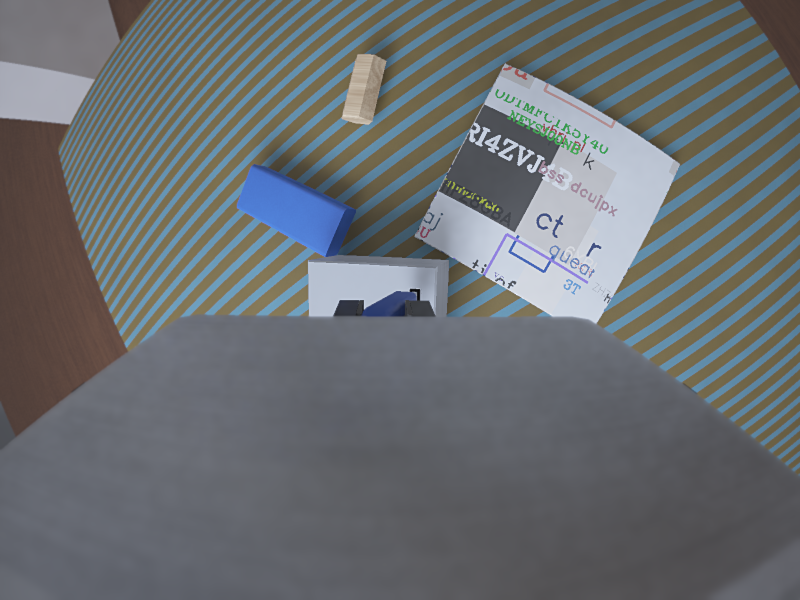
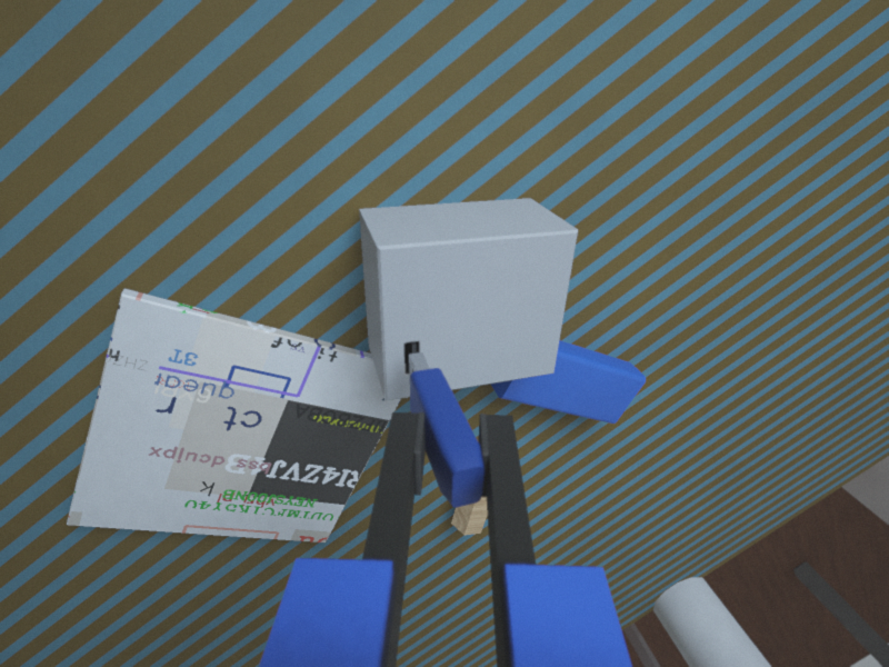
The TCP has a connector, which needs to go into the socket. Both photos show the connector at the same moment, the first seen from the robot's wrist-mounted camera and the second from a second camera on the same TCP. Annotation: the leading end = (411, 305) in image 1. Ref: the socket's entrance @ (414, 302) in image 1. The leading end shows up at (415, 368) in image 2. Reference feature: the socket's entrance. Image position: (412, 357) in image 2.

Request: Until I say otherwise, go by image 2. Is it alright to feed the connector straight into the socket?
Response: Yes. It's lined up and straight, so guide it straight in.
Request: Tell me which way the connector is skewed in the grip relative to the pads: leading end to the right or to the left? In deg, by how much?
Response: Left, 18°
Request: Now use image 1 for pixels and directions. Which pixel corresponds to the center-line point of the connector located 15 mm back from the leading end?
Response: (402, 312)
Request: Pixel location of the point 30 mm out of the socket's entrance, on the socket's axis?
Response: (396, 316)
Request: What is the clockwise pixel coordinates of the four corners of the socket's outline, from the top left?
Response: (409, 288), (420, 289), (419, 316), (408, 315)
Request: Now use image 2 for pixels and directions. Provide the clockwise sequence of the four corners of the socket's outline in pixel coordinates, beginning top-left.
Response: (404, 342), (419, 340), (419, 372), (405, 374)
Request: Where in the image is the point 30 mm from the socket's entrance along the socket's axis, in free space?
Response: (436, 415)
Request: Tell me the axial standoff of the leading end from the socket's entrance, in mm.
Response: 6.3 mm
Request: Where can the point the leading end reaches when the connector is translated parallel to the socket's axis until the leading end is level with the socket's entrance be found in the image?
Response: (411, 357)
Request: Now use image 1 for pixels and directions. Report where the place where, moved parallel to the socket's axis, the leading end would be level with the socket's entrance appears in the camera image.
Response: (415, 302)
